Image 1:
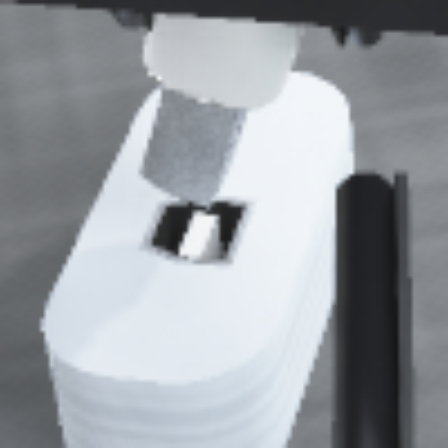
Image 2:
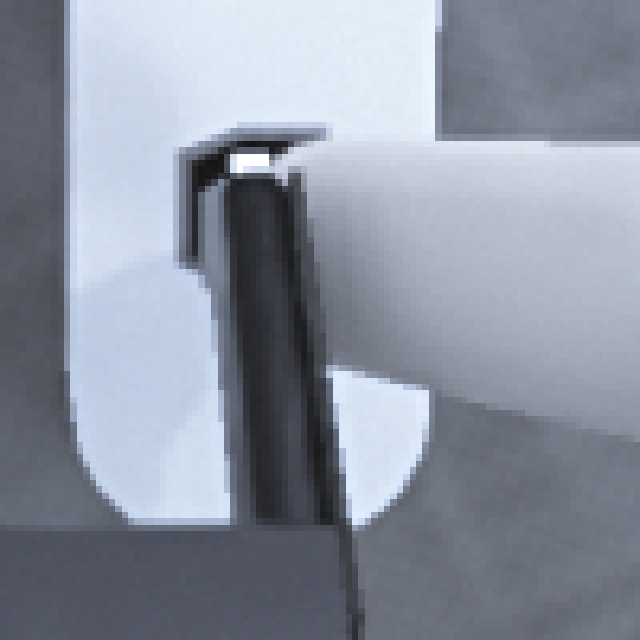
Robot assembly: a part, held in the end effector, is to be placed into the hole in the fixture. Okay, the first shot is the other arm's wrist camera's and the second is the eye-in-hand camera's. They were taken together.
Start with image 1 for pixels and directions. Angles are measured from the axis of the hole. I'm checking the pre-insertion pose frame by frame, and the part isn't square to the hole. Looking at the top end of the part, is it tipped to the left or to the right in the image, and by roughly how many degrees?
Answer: To the right, about 19°
